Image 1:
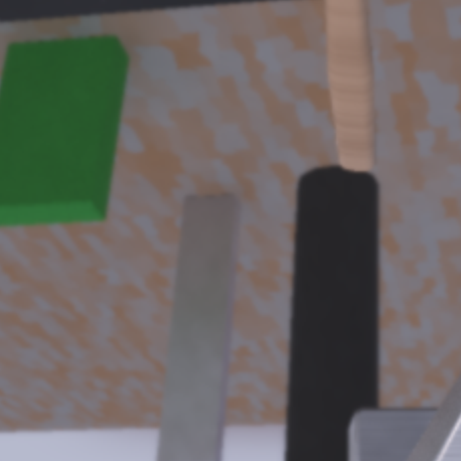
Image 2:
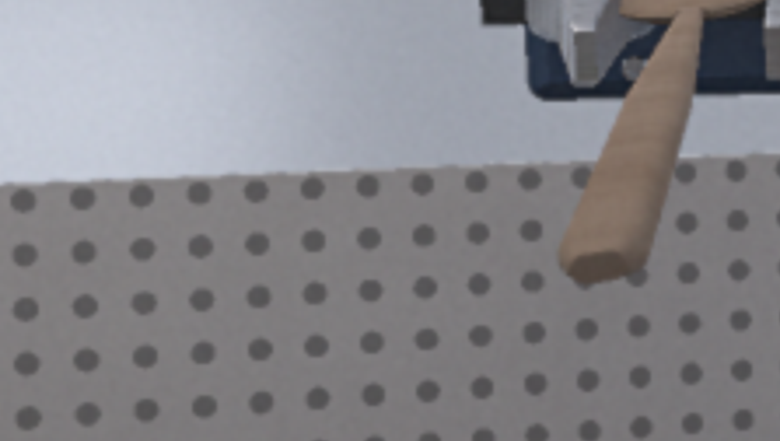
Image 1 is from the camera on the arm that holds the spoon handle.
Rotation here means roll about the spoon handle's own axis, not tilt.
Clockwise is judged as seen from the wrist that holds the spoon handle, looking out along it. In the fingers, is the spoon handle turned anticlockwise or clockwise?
clockwise

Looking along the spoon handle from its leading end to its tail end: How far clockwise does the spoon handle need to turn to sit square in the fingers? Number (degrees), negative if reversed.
6.5

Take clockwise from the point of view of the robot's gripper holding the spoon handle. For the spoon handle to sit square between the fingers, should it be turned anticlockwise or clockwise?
anticlockwise

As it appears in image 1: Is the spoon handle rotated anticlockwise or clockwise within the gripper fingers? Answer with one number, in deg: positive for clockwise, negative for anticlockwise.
6.5
